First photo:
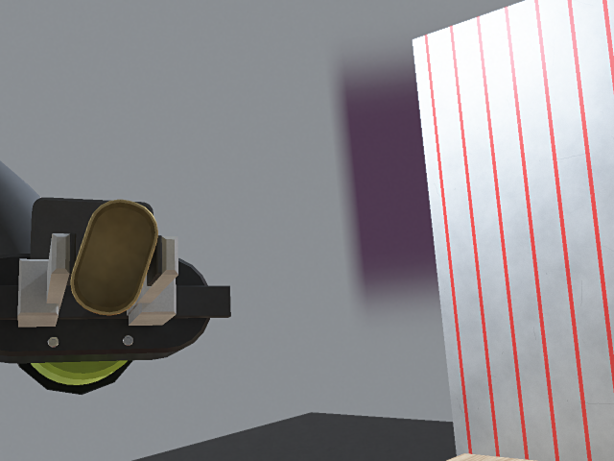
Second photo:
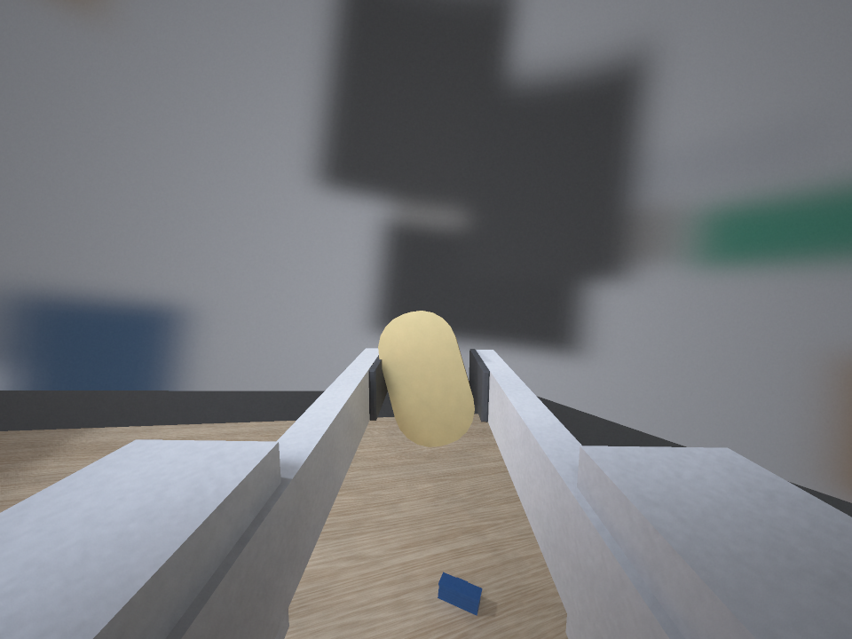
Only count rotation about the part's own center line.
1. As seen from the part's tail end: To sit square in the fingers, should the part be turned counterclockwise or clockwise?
Clockwise

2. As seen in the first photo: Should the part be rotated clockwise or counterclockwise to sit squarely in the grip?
Counterclockwise
